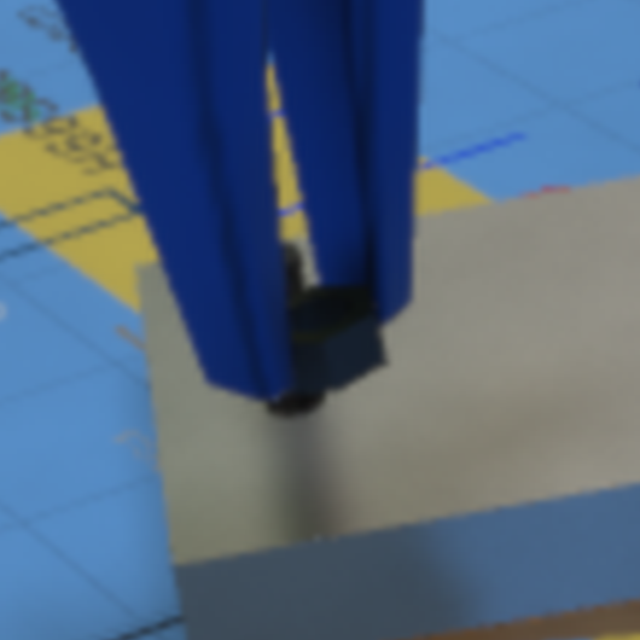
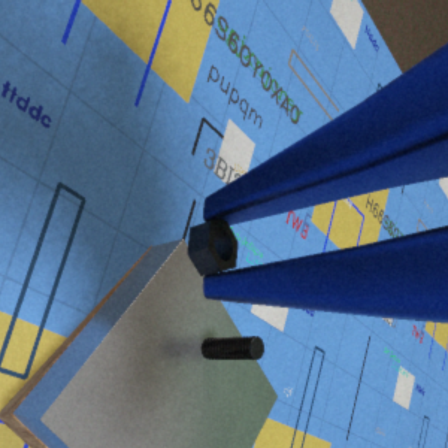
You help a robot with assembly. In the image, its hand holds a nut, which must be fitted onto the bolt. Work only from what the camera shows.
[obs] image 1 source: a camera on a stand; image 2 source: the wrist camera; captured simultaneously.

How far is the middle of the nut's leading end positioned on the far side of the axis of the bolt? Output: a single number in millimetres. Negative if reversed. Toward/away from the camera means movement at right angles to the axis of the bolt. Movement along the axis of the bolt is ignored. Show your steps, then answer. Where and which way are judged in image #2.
Image #2: leading end at (202, 250), bolt at (258, 348)
Image #1: leading end at (332, 364), bolt at (269, 253)
Let g be the gap along the axis, d the offset away from image #2's camera, and s the offset downward in image #2
s ≈ -29.7 mm
In image #2 it looks -14.3 mm out along the axis: 0.83 g + 0.56 d + 0.07 s = -14.3
In image #1 it looks 4.9 mm across the axis (right is positive): -0.79 d + 0.62 s = 4.9
Solving: g = 5.2 mm, d = -29.5 mm
Final answer: -29.5

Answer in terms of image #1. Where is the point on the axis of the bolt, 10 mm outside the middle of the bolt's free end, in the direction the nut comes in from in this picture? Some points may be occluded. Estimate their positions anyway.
(256, 181)

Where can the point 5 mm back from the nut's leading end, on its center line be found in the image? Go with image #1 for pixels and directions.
(321, 327)

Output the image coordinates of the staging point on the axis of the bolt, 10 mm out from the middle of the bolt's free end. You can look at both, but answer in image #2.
(285, 347)

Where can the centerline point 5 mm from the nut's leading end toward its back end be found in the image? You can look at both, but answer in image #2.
(218, 246)

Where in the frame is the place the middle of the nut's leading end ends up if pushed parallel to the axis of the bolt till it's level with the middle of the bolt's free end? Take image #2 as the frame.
(188, 253)

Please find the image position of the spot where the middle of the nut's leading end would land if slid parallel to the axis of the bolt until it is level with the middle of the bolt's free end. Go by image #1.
(338, 403)
